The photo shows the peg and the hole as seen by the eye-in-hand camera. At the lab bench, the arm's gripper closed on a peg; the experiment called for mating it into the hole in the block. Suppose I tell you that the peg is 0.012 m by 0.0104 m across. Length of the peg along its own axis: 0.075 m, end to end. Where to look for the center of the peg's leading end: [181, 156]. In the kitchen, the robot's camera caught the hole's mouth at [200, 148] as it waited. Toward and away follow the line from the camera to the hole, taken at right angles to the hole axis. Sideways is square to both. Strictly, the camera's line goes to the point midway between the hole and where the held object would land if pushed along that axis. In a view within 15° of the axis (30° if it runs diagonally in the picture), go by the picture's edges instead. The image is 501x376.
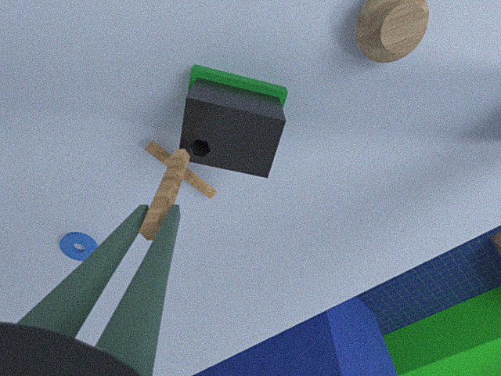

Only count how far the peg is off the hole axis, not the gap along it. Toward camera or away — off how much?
5 mm away from the camera.
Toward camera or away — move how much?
5 mm toward the camera.
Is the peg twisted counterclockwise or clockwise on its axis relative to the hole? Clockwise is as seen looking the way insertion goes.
counterclockwise
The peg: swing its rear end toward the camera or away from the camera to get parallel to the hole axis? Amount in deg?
0°
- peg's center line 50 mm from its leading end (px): [164, 200]
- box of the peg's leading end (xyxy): [172, 149, 189, 163]
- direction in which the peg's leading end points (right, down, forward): [-0.01, -0.54, 0.84]
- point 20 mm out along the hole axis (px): [196, 162]
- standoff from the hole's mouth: 1.0 cm
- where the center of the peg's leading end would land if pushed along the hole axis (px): [183, 149]
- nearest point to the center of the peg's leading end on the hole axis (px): [198, 155]
